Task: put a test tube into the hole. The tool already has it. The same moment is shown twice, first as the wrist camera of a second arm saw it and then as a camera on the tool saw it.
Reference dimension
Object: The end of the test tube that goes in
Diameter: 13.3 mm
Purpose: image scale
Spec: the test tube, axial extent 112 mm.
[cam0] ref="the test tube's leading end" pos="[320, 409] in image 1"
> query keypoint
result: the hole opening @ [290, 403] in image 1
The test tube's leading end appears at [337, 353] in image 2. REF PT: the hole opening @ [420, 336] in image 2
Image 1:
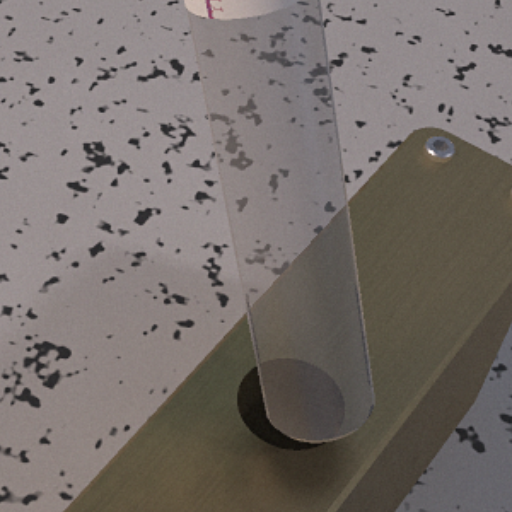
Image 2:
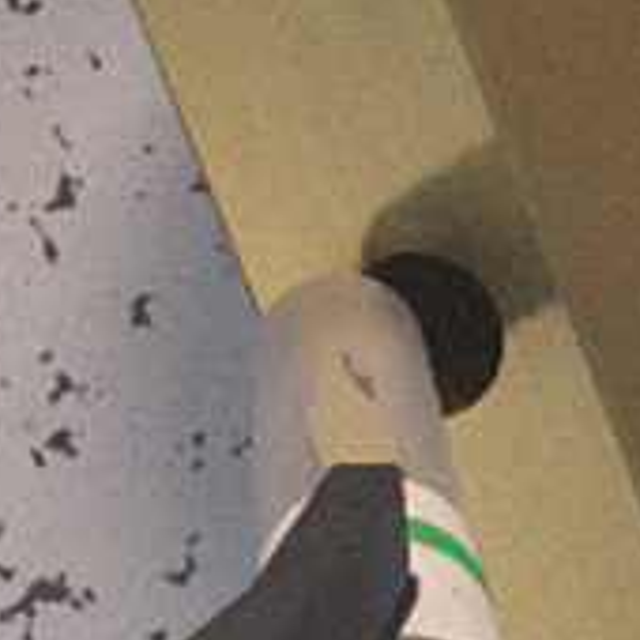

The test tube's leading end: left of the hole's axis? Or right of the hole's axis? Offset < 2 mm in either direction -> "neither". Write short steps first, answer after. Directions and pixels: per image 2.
Tip at [337, 353], hole at [420, 336]
Gap along the axis ≈ 5.4 mm
Pushed straight in, it lands at [360, 333]
Its miss has a component of 59.8 px left
Scale that way ≈ 12.13 px/mm
Offset = 59.8 / 12.13 = 4.9 mm
Answer: left
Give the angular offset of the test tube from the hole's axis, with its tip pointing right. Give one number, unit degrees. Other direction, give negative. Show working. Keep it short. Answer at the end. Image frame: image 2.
Tip at [337, 353]
20 mm back along its center line: [347, 423]
If it were straight, that would be at [239, 439]
The difference has a component of 101.1 px right
At about 13.44 px/mm, that's 101.1 / 13.44 = 7.5 mm
Its back end leans asin(7.5 / 20) = 22° that way, so its tip points left
Answer: -22
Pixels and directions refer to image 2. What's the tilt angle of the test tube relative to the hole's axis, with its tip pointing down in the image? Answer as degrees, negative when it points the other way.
3
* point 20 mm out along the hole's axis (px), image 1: [315, 309]
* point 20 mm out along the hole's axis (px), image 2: [331, 419]
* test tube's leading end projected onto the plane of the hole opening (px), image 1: [314, 431]
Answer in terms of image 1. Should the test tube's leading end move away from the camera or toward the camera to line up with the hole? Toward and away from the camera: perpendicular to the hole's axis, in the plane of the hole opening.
away
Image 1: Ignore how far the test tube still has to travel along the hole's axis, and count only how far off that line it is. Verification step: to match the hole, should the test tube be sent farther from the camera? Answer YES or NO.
YES
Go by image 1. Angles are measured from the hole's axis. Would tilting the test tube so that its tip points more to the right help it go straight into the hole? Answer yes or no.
no
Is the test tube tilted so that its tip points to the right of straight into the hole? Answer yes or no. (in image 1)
yes
